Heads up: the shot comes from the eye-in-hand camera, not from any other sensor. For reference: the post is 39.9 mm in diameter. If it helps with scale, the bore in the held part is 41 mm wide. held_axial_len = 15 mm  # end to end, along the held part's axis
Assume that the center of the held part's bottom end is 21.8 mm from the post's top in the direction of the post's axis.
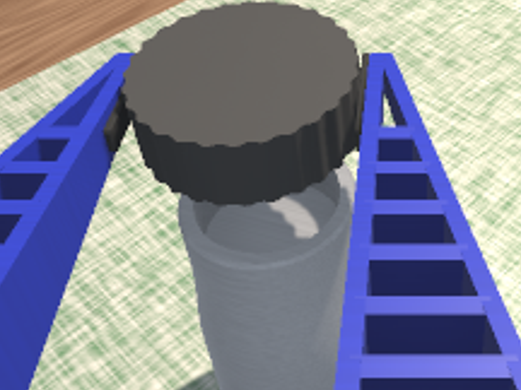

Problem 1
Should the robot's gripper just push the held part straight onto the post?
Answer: Yes. It's lined up and straight, so guide it straight on.
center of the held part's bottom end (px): (253, 123)
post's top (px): (267, 195)
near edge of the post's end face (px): (279, 261)
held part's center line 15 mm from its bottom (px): (243, 67)
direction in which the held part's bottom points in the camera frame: [0.00, 0.76, 0.65]
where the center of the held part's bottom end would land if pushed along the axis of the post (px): (266, 195)
